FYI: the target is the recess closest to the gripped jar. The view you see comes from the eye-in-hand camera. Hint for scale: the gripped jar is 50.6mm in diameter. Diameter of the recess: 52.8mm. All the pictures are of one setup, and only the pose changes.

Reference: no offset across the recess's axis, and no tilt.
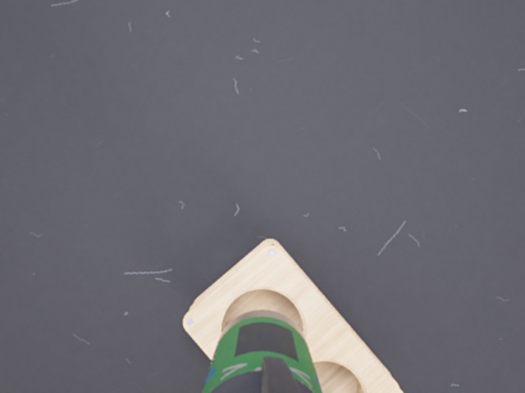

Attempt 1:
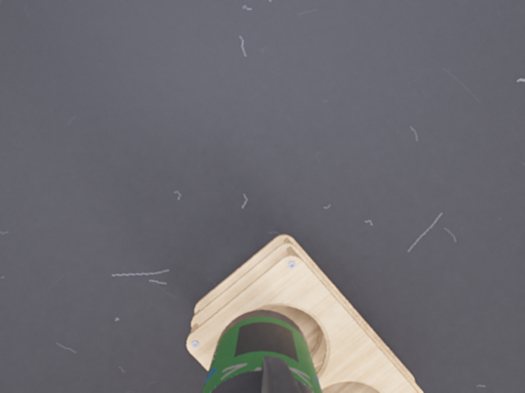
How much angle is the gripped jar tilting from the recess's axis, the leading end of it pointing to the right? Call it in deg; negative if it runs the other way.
1

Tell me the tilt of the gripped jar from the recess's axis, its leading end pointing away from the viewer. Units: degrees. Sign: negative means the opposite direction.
11
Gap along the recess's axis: 5 mm

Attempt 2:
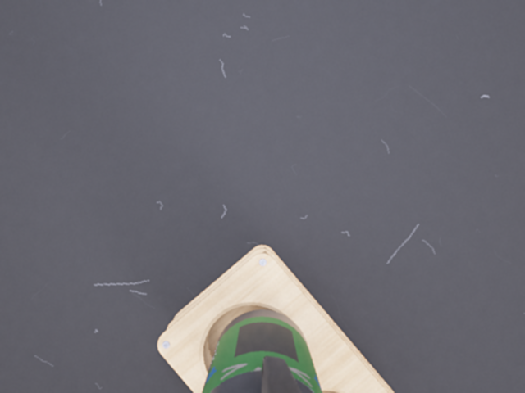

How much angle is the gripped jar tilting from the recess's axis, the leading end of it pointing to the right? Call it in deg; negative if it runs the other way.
0

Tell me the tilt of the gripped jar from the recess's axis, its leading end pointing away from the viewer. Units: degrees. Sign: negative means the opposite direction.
0
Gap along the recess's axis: 0 mm

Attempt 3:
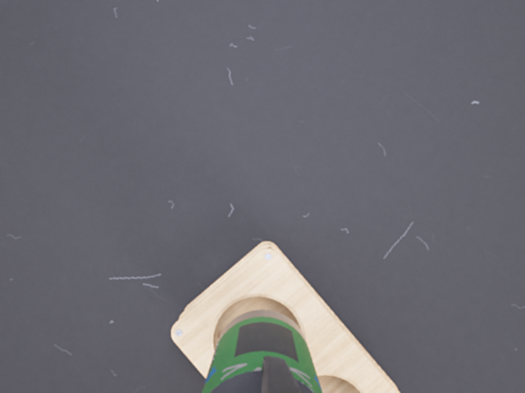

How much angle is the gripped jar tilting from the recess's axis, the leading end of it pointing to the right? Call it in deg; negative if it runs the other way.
0

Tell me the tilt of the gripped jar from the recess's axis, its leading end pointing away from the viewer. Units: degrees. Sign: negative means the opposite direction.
0
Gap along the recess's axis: 20 mm

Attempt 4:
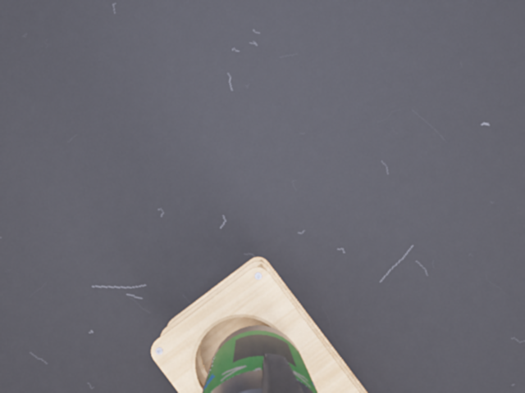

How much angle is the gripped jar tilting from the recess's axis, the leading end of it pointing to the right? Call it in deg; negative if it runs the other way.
-1

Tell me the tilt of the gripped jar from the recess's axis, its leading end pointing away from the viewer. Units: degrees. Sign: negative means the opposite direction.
6
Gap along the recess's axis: 6 mm

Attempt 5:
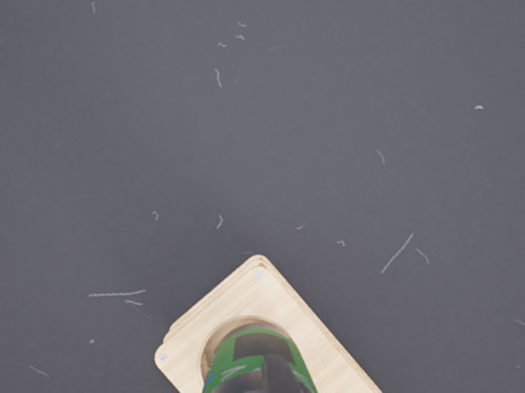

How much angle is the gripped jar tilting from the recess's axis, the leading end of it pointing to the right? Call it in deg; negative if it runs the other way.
-1

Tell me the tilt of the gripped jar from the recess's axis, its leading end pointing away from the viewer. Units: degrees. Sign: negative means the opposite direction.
6
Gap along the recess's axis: 3 mm

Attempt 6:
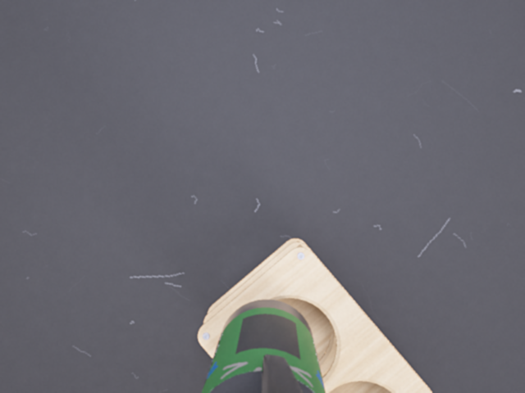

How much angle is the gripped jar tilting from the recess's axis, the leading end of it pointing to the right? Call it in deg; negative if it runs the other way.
1

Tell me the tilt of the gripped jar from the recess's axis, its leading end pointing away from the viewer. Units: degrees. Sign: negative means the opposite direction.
-2
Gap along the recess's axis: 6 mm

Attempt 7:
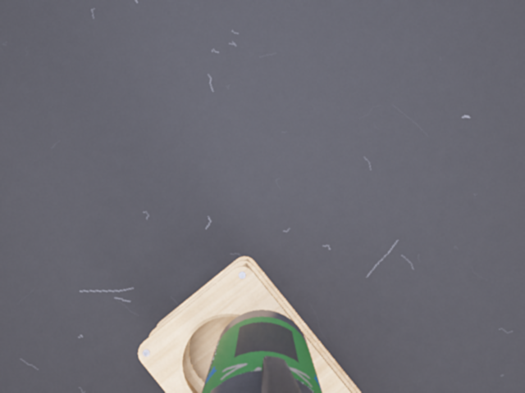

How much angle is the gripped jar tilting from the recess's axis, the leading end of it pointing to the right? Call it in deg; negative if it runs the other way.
0

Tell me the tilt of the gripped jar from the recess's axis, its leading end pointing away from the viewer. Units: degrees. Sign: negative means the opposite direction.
0
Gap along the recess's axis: 7 mm
